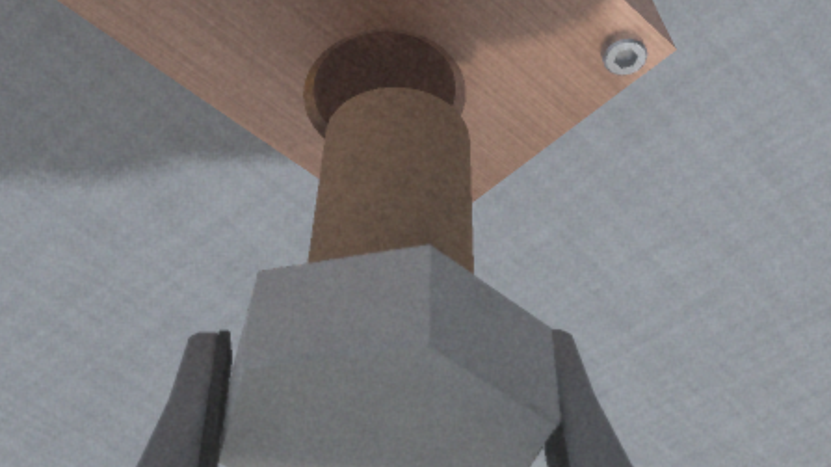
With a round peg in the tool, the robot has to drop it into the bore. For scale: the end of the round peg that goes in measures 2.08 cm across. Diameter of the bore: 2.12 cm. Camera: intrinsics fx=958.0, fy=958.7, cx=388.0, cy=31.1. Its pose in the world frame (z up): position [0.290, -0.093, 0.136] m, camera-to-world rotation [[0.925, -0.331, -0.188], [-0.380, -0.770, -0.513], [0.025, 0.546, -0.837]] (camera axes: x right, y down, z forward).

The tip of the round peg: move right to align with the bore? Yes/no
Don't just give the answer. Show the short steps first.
Tip at [397, 142], bore at [384, 97]
Gap along the axis ≈ 6.4 mm
Pushed straight in, it lands at [396, 114]
Its miss has a component of 10.4 px right
Scale that way ≈ 6.74 px/mm
Offset = 10.4 / 6.74 = 1.5 mm
Answer: No
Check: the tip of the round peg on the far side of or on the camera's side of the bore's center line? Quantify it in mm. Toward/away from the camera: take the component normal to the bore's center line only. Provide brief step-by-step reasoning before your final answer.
Tip at [397, 142], bore at [384, 97]
Gap along the axis ≈ 6.4 mm
Pushed straight in, it lands at [396, 114]
Its miss has a component of 17.8 px away from the camera
Scale that way ≈ 5.37 px/mm
Offset = 17.8 / 5.37 = 3.3 mm
Answer: 3.3 mm to the far side
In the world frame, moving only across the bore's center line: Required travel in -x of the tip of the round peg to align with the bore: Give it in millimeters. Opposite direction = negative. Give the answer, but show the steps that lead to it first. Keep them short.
Move right ≈ -1.5 mm, along [0.94, -0.35, 0.00]
Move away from the camera ≈ -3.3 mm, along [-0.35, -0.94, 0.00]
x: -1.5 × 0.94 + -3.3 × -0.35 = -0.3 mm
Answer: +0.3
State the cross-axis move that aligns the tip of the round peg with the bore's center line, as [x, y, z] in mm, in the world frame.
[-0.3, 3.6, 0.0]
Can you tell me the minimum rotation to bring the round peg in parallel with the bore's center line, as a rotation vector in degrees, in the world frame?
[-3, 5, 0]
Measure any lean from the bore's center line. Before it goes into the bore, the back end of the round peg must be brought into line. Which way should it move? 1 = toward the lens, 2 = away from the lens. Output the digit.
1
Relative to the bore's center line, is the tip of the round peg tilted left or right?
Right
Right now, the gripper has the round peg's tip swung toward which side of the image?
Right
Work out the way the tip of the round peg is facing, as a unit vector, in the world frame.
[0.09, 0.04, -0.99]
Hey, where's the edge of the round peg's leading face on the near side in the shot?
[394, 87]
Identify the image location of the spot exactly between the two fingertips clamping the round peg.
[381, 342]
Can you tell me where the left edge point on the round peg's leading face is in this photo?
[325, 141]
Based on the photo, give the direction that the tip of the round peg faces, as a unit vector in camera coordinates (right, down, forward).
[0.05, -0.61, 0.79]
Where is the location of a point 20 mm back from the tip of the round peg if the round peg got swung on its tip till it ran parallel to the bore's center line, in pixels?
[402, 244]
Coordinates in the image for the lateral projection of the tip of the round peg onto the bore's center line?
[385, 124]
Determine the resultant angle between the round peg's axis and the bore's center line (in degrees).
6
